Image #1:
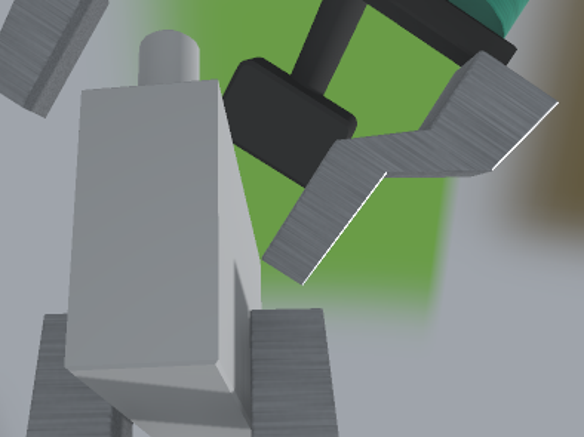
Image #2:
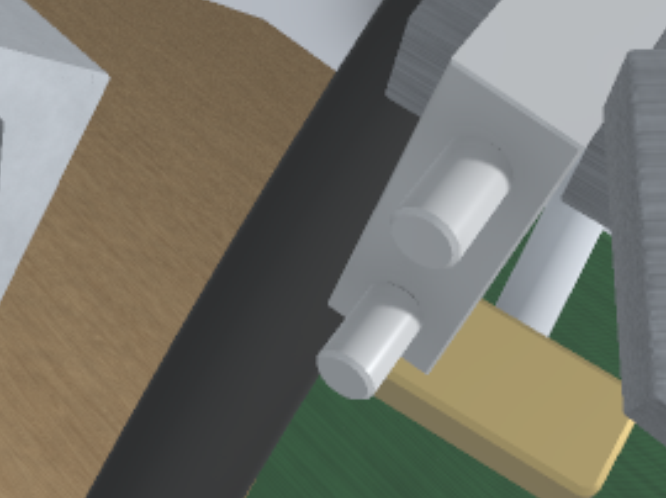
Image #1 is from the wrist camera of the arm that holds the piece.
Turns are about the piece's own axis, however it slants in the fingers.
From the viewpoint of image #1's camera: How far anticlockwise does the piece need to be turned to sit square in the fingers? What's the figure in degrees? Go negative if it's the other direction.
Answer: -5

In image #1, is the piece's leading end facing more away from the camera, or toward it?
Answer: away

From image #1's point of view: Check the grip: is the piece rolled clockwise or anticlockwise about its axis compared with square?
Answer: anticlockwise

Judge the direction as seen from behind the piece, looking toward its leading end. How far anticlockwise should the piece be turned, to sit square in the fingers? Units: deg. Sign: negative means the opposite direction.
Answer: -5
